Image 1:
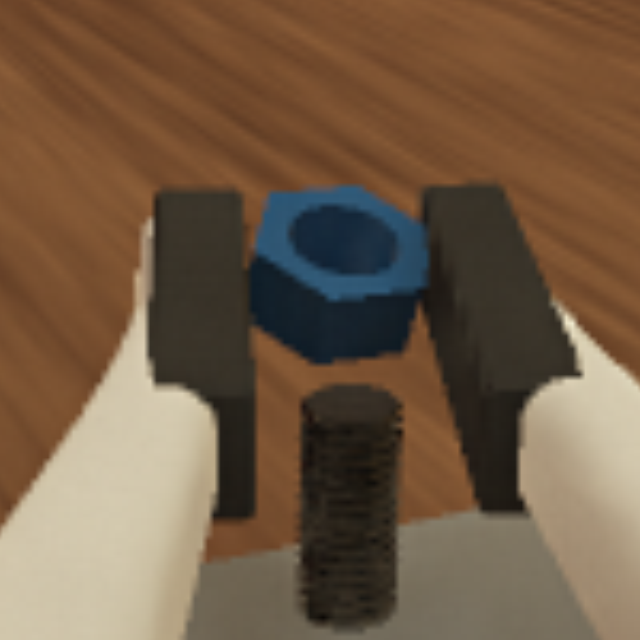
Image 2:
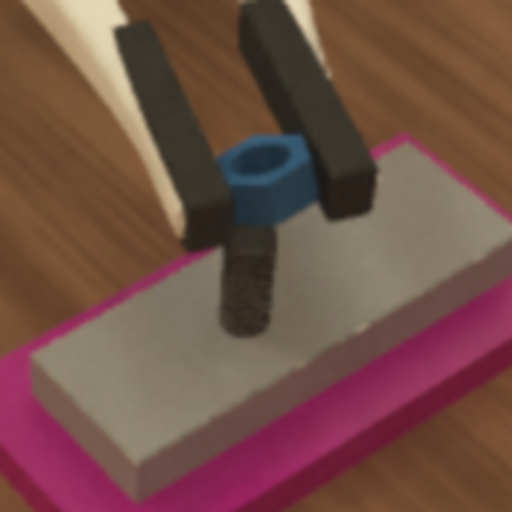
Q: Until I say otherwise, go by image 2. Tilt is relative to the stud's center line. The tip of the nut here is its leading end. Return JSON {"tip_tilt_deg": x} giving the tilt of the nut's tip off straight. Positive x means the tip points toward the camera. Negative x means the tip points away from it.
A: {"tip_tilt_deg": 14}
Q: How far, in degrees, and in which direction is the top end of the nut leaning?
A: 15° to the left
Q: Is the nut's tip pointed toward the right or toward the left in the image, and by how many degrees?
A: Toward the right, 15°
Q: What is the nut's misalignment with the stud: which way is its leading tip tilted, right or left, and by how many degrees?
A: Right, 15 degrees
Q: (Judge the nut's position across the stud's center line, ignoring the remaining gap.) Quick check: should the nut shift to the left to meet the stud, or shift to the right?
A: It should shift to the left.
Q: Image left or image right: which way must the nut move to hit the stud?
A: Image left
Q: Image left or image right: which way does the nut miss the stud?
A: Image right
